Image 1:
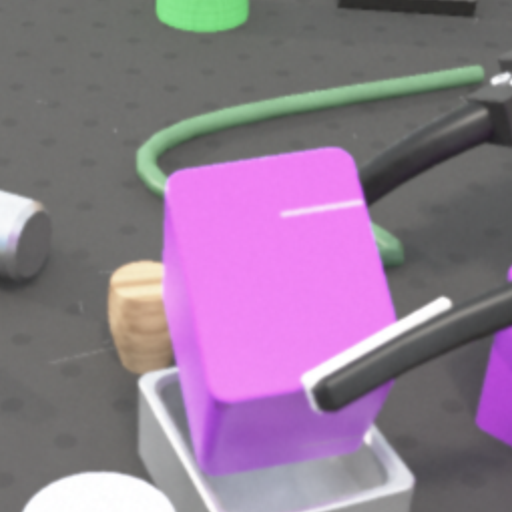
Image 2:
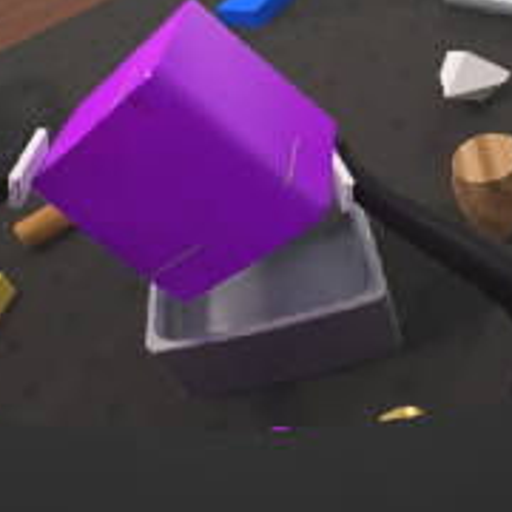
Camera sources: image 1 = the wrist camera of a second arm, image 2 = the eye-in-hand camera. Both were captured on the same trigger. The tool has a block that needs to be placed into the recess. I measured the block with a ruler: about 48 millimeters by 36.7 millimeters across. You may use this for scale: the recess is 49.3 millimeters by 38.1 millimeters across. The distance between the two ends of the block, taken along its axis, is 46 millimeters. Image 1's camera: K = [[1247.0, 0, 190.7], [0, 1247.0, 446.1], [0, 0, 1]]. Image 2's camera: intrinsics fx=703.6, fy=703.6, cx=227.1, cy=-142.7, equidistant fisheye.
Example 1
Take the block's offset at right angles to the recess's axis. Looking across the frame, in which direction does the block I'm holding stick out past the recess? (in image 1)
To the left.
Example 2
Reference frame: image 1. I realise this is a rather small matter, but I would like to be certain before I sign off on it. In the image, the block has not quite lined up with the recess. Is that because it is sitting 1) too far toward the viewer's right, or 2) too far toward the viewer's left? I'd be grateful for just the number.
2
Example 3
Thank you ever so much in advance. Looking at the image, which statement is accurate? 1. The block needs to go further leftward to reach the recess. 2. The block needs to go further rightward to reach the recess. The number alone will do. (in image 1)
2
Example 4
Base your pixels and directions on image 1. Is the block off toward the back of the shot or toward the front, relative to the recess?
Toward the back
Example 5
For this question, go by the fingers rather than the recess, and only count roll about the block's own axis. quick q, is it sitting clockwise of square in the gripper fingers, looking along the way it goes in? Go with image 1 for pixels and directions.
yes
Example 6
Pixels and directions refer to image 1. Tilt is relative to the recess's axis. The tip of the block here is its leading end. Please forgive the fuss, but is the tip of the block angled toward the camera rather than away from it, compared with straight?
No
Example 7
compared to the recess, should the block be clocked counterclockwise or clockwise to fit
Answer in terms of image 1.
counterclockwise
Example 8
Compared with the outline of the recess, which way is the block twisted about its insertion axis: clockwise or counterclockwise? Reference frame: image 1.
It's twisted clockwise.
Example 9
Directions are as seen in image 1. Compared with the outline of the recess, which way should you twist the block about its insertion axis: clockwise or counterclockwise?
Twist it counterclockwise.
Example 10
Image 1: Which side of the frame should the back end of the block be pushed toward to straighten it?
Left
